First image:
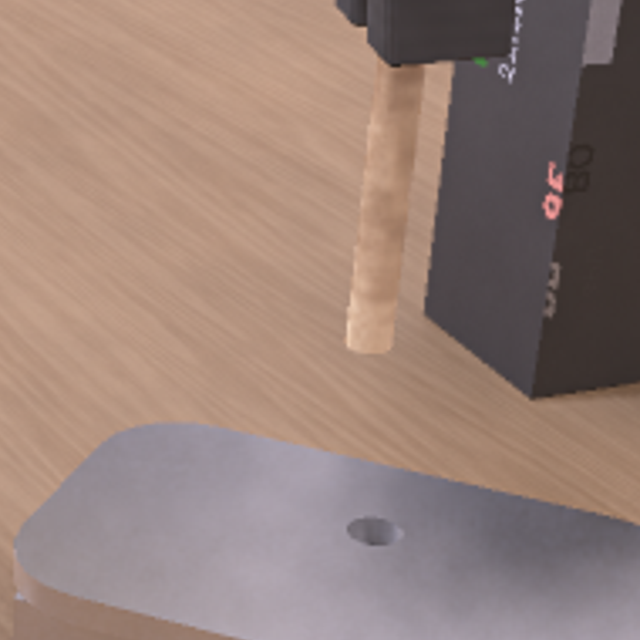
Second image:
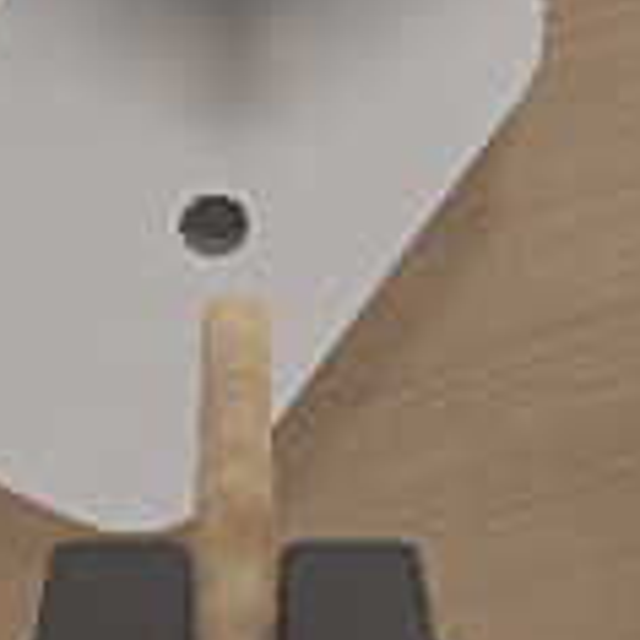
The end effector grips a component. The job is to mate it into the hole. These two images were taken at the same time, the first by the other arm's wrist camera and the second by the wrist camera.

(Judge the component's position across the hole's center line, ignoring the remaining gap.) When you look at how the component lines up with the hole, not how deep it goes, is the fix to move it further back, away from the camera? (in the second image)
Yes
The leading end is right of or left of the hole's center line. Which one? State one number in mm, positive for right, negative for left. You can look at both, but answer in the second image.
2
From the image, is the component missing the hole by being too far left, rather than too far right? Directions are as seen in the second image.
No
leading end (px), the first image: [368, 344]
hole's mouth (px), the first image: [374, 531]
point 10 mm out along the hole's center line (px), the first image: [383, 457]
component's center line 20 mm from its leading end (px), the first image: [387, 179]
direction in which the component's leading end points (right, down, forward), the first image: [-0.07, 0.88, 0.47]
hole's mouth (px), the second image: [214, 226]
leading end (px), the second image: [234, 320]
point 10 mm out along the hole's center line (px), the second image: [214, 273]
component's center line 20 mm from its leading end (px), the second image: [234, 458]
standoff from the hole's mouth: 24 mm
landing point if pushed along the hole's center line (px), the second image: [233, 200]
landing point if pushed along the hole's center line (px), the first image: [348, 524]
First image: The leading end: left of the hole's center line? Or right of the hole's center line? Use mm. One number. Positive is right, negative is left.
-3
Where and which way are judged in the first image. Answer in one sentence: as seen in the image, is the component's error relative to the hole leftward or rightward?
Its error is leftward.
